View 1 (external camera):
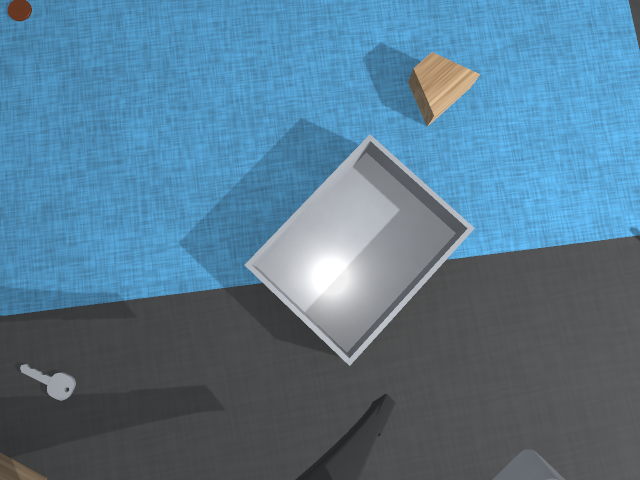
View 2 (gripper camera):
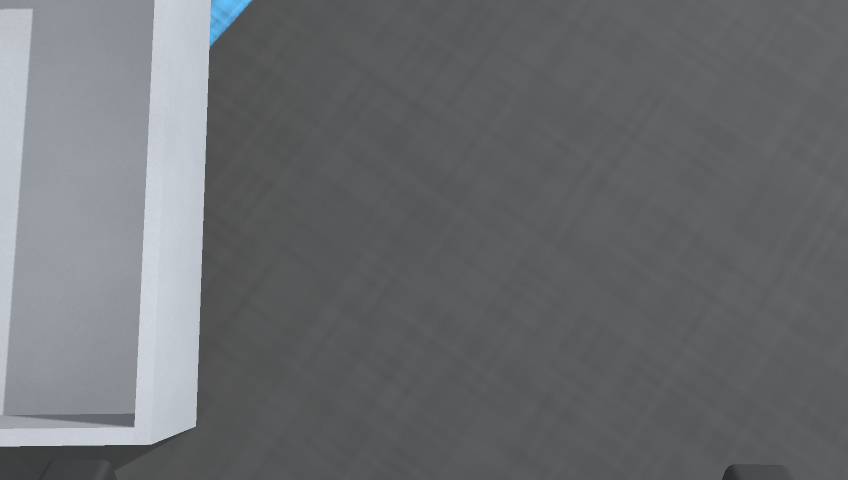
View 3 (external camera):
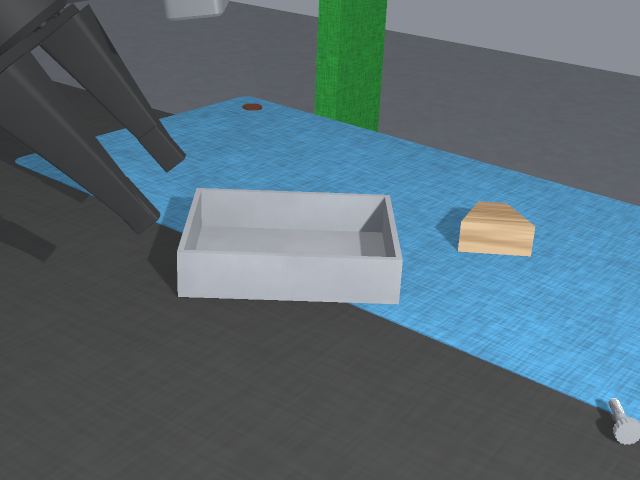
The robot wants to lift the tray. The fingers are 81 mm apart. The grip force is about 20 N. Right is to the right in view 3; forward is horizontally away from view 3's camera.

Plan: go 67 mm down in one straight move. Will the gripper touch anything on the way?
No
